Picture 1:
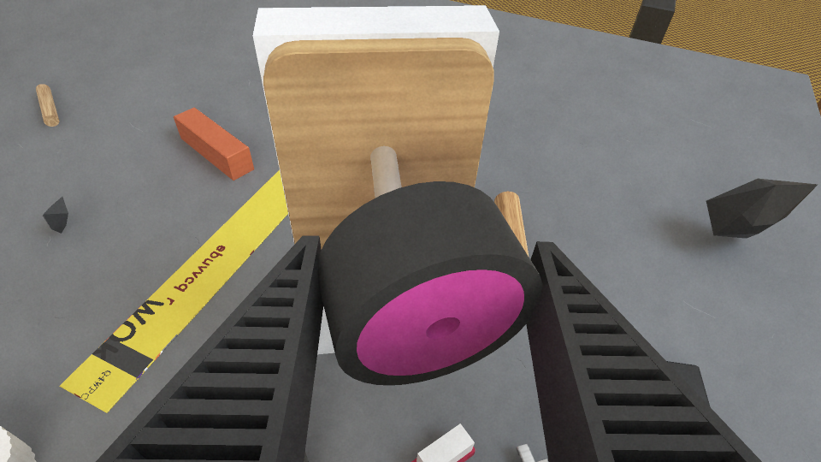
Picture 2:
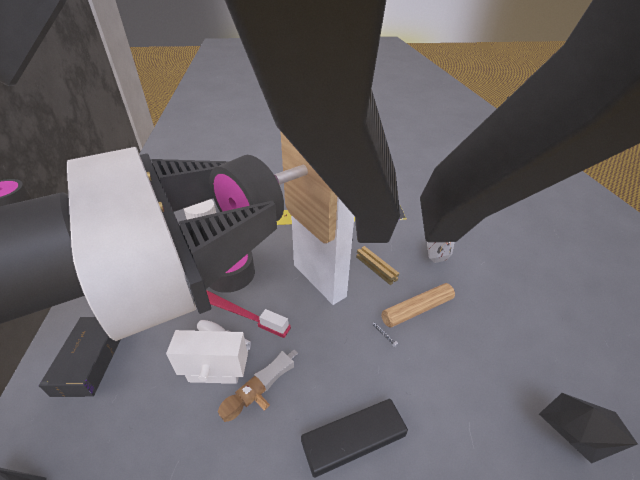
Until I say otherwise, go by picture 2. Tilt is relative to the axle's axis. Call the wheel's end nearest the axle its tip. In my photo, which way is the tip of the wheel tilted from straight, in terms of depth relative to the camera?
Away from the camera
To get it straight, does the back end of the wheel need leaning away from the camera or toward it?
Away from the camera
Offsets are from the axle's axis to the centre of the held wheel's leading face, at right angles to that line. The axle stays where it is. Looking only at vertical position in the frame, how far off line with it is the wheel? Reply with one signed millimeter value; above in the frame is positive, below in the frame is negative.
-2.3 mm
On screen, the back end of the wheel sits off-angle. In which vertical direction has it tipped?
Down
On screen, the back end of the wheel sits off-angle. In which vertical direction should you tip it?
Up
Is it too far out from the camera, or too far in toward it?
Too far in toward the camera, 2.8 mm.
